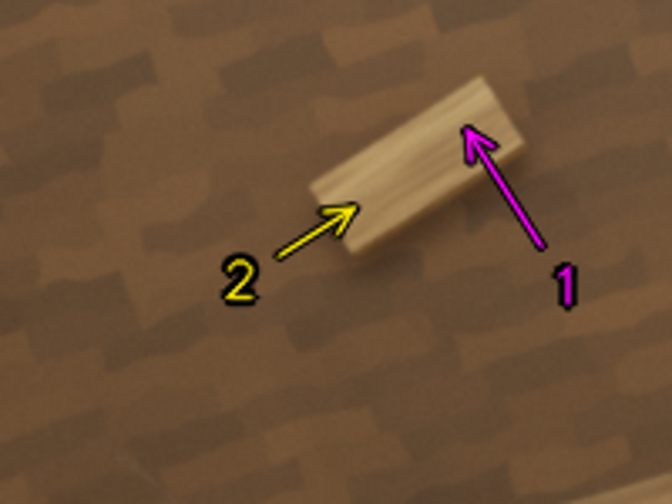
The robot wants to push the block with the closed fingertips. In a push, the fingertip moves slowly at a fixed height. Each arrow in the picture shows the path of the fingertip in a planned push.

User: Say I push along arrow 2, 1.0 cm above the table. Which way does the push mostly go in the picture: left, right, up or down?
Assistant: right

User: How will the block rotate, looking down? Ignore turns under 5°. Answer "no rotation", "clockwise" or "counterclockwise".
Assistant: no rotation
